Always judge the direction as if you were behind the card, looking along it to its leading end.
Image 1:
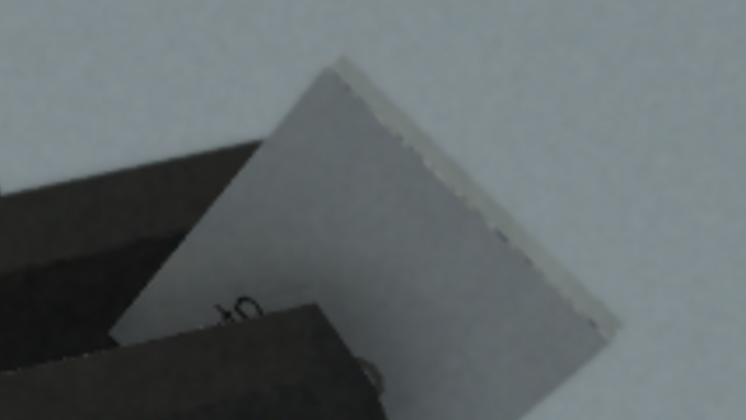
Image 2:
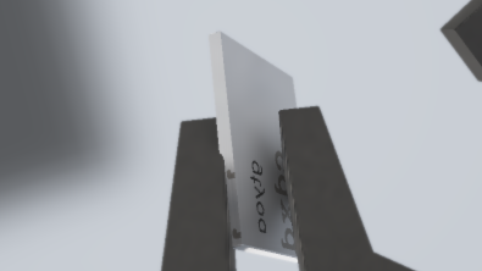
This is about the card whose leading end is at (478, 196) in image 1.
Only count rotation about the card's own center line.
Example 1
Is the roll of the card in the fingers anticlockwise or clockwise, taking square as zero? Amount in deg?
Anticlockwise, 28°
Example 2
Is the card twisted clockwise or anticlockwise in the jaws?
Anticlockwise
